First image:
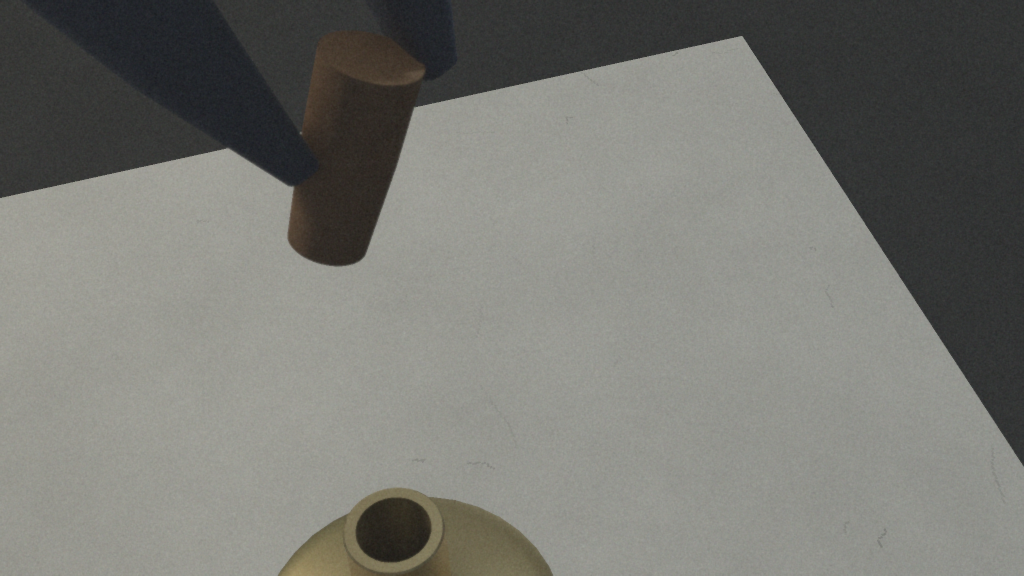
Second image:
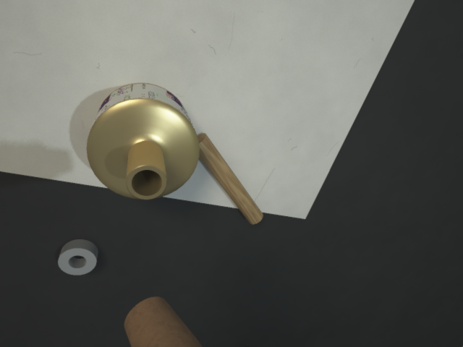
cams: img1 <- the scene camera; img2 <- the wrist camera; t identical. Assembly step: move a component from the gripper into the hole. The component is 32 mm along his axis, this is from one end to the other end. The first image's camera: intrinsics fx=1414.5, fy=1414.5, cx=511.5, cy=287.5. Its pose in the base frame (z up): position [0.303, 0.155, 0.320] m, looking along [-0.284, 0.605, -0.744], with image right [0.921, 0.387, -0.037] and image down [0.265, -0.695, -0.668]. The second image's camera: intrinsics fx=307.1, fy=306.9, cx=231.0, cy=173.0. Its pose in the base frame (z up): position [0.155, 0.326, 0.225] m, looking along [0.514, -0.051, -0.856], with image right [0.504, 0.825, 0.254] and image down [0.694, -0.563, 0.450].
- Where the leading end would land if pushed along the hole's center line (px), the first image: [382, 525]
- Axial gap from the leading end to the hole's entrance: 79.9 mm
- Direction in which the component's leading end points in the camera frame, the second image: [-0.60, -0.37, 0.71]
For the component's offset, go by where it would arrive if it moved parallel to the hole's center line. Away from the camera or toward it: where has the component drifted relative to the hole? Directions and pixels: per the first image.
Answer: Away from it
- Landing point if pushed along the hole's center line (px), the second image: [143, 179]
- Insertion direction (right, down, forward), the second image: [-0.25, -0.45, 0.86]
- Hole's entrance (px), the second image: [147, 183]
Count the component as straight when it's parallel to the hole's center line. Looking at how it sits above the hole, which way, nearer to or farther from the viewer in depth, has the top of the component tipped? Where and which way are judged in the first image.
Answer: Away from the viewer
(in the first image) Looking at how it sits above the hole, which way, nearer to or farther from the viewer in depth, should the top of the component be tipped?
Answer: Toward the viewer
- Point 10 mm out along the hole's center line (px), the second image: [147, 193]
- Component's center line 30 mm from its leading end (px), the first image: [368, 70]
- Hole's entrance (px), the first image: [393, 529]
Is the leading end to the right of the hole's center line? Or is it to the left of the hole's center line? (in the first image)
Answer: Left
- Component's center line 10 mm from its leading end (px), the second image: [162, 343]
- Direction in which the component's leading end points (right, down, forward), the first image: [-0.27, 0.79, 0.55]
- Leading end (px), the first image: [327, 242]
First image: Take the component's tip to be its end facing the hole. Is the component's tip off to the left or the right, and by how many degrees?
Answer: The left, 20°
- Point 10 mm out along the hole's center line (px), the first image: [388, 500]
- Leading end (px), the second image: [146, 315]
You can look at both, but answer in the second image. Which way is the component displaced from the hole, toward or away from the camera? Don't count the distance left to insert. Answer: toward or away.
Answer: toward
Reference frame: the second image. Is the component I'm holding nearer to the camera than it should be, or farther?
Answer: It's nearer than it should be.
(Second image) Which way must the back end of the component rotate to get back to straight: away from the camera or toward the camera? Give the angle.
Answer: Away from the camera, 2°
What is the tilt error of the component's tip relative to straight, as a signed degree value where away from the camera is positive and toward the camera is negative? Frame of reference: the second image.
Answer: +2°
